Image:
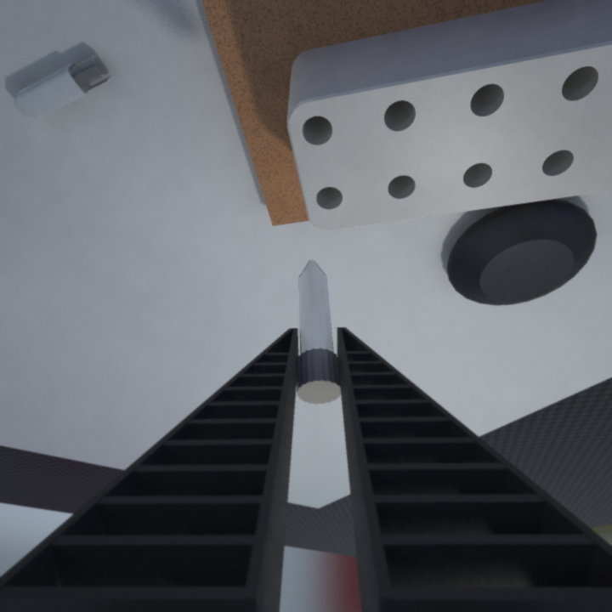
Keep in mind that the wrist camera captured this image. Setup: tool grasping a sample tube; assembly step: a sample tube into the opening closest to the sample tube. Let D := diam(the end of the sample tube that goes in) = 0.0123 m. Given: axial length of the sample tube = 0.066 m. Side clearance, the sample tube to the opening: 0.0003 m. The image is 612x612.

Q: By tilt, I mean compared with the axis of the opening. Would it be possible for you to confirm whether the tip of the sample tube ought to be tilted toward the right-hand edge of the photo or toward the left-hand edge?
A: It ought to be tilted toward the right-hand edge.
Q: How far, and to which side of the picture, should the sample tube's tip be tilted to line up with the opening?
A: 2° to the right
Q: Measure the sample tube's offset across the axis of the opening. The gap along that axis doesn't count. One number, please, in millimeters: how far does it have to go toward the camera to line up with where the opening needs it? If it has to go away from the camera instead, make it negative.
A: +8 mm
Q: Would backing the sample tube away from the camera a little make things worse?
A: Yes
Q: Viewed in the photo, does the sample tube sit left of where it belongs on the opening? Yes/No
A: Yes
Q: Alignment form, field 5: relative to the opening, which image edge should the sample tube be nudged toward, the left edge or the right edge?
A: Right edge
